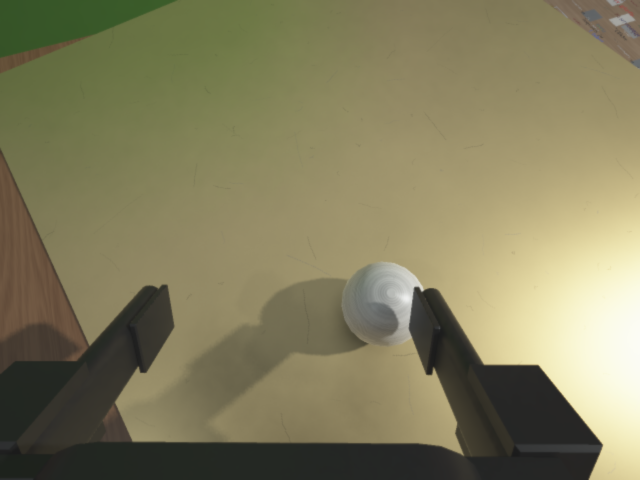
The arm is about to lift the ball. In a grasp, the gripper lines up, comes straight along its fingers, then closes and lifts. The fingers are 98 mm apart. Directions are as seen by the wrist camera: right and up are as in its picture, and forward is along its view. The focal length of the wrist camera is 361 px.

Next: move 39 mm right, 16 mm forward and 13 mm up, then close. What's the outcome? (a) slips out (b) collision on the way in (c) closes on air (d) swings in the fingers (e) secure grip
a

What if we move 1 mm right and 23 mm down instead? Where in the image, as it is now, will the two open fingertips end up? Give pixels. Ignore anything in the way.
(175, 362) and (414, 364)

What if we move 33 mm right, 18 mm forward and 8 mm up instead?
(260, 280) and (472, 282)
